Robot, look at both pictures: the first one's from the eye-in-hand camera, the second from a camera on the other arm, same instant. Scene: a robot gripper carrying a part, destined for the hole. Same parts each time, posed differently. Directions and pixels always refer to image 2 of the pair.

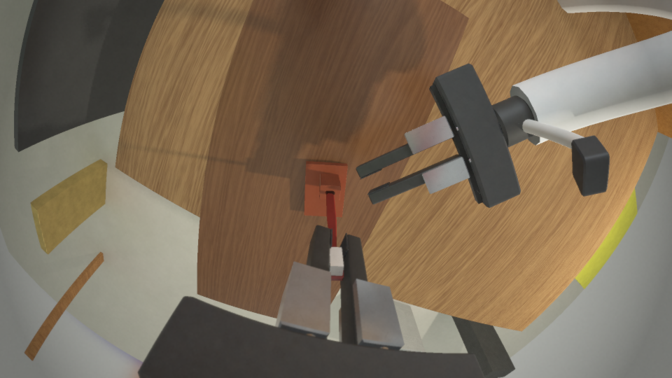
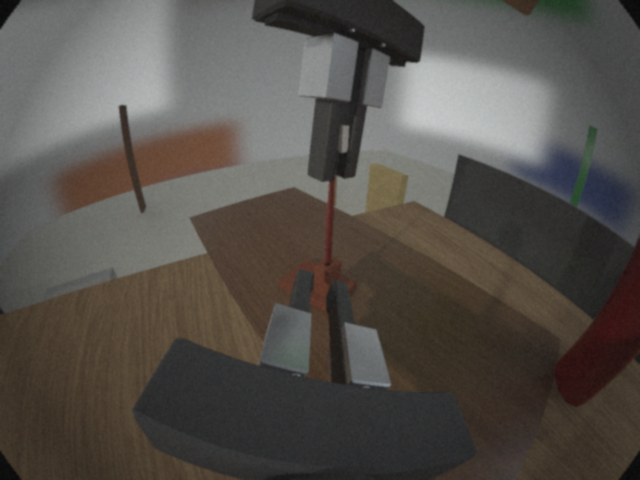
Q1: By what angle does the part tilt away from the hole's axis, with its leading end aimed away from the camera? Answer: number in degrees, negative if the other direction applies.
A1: 0

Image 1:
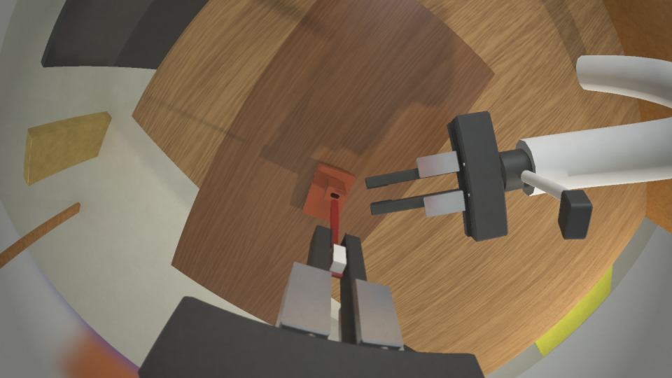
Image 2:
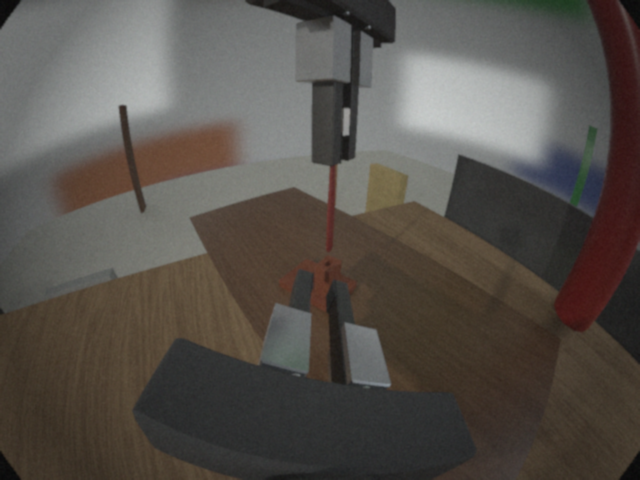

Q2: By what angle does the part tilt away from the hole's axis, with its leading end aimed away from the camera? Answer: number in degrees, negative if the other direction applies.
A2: 0

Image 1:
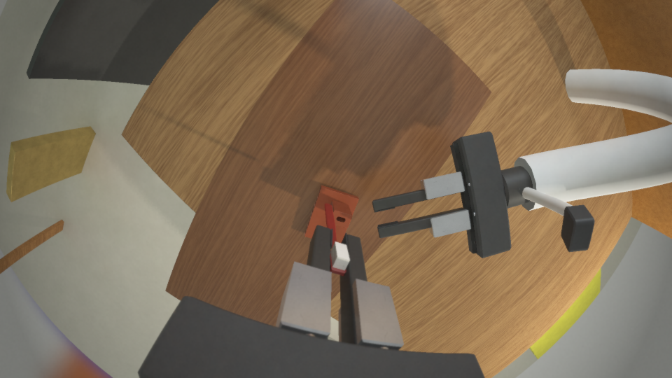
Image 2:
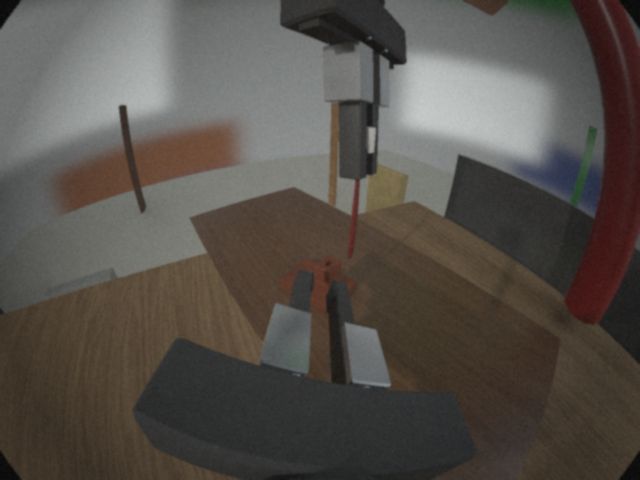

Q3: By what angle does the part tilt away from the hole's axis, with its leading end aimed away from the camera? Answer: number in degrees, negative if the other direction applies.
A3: 0

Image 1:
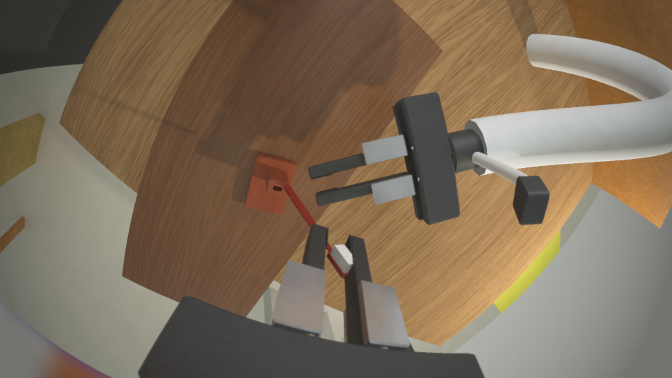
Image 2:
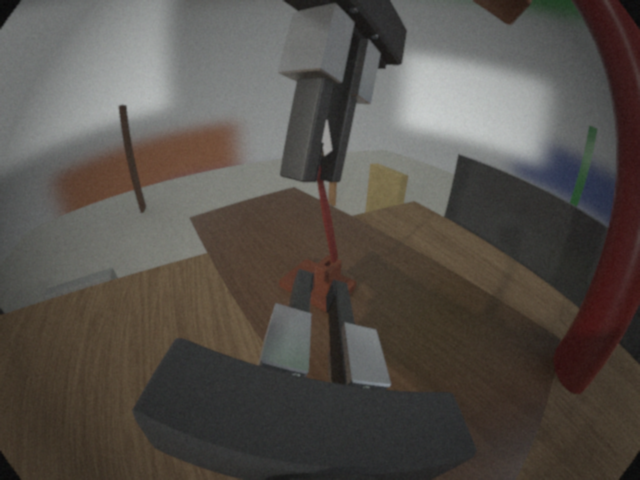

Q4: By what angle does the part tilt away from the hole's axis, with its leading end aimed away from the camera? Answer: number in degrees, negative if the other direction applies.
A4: +13

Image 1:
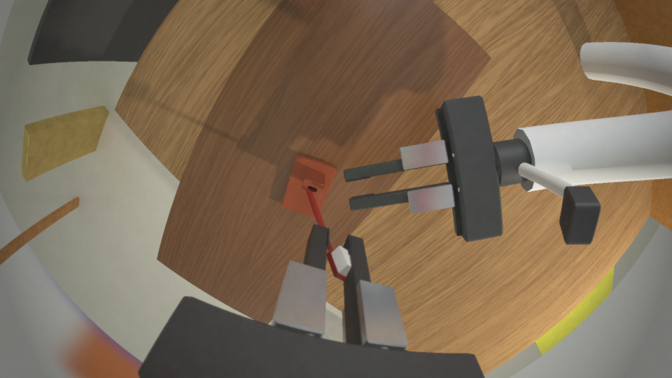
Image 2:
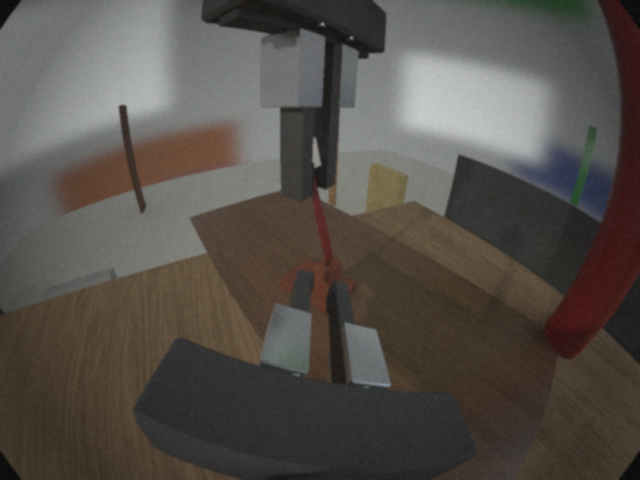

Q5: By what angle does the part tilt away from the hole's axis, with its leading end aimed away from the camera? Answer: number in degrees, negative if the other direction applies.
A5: +14
